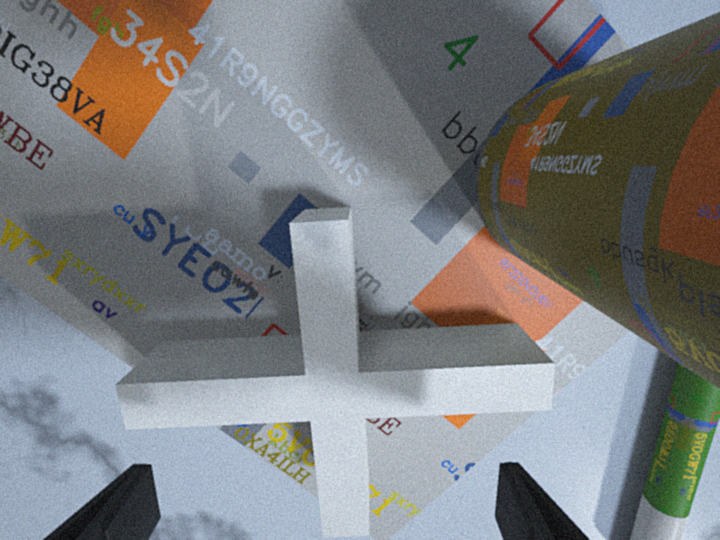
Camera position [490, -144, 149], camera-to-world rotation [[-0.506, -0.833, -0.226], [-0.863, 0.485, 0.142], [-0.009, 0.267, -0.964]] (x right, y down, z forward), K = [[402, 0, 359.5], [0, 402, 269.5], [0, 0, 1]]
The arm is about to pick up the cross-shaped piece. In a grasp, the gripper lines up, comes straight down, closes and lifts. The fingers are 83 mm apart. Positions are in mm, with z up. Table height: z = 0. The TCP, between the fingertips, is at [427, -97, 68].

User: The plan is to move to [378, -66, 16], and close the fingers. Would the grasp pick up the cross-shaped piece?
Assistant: Yes.

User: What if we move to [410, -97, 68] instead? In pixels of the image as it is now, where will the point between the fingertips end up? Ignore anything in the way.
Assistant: [361, 538]

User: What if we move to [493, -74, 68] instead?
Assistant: [74, 316]

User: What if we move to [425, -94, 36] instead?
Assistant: [331, 418]
